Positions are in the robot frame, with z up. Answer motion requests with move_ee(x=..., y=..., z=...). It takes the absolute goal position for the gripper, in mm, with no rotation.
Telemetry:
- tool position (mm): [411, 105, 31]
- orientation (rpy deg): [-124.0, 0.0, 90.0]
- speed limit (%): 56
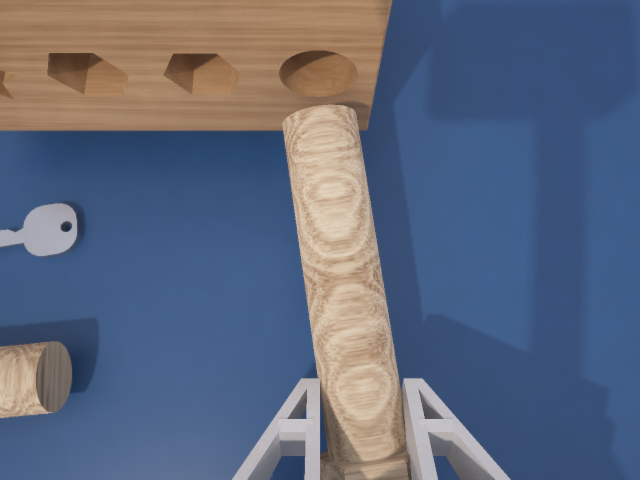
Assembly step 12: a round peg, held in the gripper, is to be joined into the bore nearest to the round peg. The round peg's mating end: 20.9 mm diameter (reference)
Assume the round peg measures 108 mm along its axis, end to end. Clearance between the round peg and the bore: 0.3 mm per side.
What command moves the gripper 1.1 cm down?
move_ee(x=411, y=105, z=20)
